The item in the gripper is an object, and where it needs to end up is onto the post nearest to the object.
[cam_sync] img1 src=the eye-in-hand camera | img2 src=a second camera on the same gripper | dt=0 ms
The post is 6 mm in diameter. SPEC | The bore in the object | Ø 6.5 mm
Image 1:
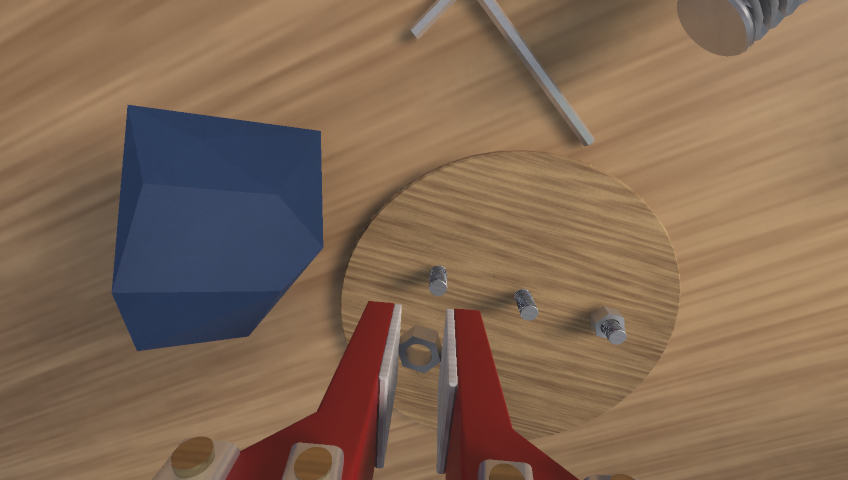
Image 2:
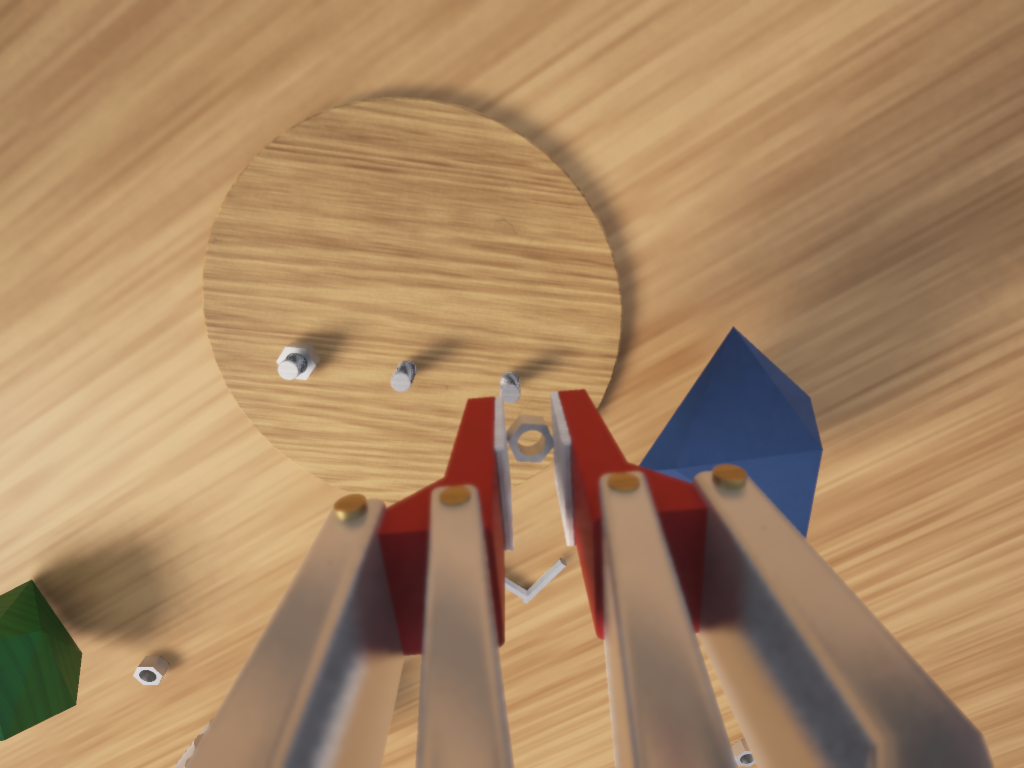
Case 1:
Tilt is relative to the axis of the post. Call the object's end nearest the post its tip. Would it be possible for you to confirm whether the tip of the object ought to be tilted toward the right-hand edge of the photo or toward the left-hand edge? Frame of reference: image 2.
It ought to be tilted toward the right-hand edge.
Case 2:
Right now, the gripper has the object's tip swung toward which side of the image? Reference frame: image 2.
Left
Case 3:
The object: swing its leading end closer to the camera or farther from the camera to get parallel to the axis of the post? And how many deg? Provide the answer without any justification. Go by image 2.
Closer, 1°
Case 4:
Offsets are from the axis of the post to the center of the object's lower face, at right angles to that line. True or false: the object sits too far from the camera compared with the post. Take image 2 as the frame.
False
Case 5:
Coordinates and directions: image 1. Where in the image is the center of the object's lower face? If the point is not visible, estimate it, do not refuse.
[421, 341]
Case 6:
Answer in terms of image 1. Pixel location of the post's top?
[438, 288]
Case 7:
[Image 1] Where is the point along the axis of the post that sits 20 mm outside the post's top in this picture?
[437, 325]
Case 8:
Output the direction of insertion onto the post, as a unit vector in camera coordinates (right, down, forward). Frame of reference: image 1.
[0.04, -0.37, 0.93]
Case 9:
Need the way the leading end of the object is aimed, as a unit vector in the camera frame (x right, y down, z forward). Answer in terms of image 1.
[0.13, -0.37, 0.92]
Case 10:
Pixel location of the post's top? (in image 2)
[510, 394]
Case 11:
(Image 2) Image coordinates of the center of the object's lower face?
[528, 433]
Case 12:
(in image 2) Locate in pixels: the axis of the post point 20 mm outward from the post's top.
[511, 425]
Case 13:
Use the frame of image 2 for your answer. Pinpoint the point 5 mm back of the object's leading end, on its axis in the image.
[531, 443]
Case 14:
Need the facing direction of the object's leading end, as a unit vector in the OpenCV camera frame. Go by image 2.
[-0.12, -0.34, 0.93]
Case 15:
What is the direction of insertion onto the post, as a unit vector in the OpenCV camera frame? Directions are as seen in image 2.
[-0.02, -0.36, 0.93]
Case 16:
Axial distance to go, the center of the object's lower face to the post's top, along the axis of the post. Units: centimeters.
2.67 cm
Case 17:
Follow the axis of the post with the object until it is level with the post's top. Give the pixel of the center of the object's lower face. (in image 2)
[523, 391]
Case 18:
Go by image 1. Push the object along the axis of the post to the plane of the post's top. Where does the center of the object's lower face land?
[426, 289]
